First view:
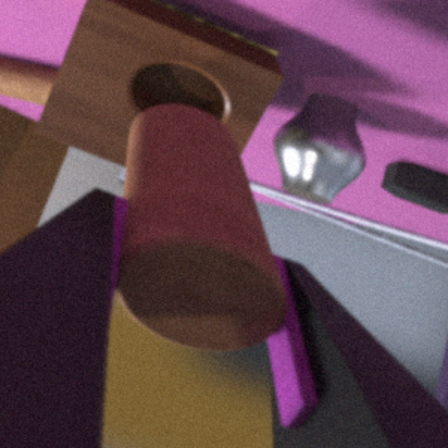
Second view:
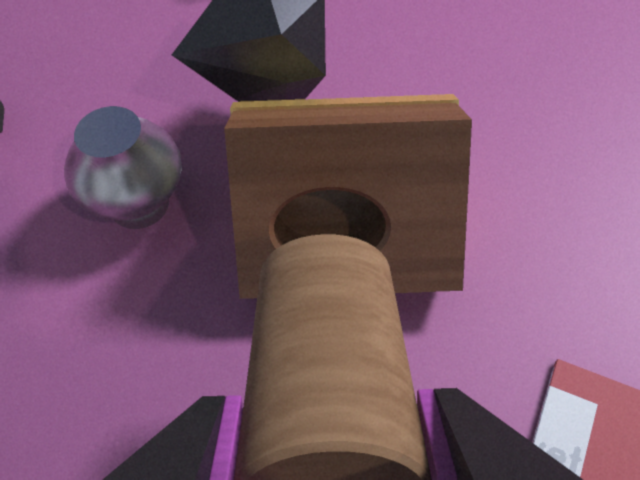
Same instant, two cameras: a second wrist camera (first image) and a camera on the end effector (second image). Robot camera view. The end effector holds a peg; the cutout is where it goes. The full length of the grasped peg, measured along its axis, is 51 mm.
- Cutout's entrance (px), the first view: (178, 100)
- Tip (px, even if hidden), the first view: (184, 143)
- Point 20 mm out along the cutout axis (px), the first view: (178, 138)
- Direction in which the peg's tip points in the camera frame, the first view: [-0.05, -0.31, 0.95]
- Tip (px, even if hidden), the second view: (325, 272)
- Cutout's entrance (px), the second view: (330, 229)
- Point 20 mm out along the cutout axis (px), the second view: (332, 270)
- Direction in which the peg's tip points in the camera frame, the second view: [-0.01, -0.47, 0.88]
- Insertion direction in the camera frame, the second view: [-0.01, -0.39, 0.92]
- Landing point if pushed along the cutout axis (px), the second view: (323, 229)
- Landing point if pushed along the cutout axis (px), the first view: (183, 102)
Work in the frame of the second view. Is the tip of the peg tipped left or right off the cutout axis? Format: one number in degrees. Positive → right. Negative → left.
0.3
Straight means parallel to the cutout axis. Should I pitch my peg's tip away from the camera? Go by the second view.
Yes.
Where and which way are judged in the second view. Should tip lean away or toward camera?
away
